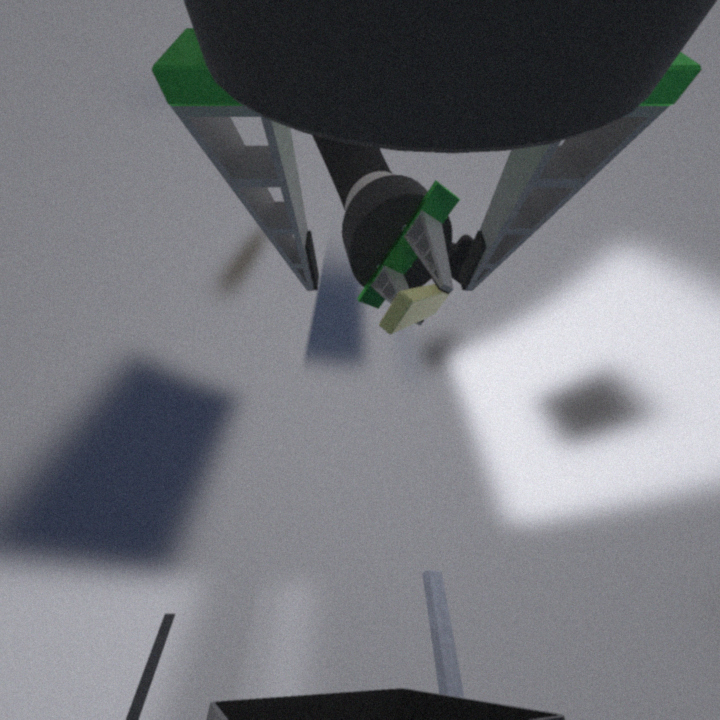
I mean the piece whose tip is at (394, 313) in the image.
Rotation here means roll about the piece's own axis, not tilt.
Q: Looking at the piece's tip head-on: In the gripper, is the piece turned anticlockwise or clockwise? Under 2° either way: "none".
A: Anticlockwise
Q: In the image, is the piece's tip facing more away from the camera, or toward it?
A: Toward
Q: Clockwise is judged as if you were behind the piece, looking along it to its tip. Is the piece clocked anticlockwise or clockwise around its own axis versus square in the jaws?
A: Clockwise
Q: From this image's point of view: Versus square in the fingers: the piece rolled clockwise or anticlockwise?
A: Anticlockwise
